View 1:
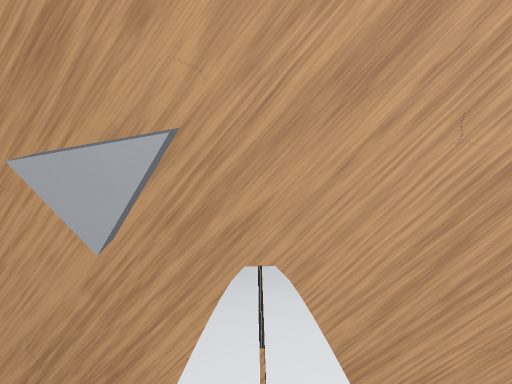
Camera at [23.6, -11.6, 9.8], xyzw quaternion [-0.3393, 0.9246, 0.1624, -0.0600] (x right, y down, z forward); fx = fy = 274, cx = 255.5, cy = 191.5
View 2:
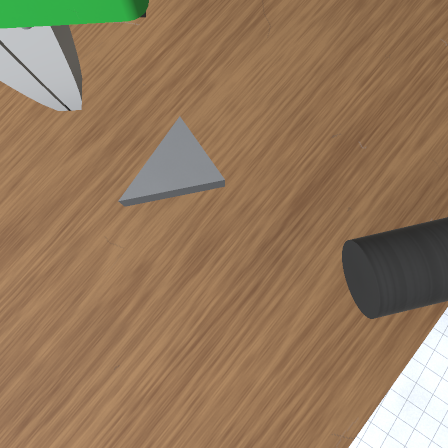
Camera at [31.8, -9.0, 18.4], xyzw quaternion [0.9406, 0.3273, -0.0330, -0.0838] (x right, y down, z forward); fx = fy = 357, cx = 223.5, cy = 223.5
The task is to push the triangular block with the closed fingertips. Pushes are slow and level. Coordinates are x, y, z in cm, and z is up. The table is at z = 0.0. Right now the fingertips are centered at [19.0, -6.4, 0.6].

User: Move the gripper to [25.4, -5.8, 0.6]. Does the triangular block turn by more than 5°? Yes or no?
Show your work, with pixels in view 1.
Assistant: The push goes from [260, 276] to [110, 188].
In view 1, it goes mostly left.
The center of mass is at [99, 181].
The push's line passes through the center of mass.
Pushing left, through the center of mass, slides it with almost no turn.
Answer: No
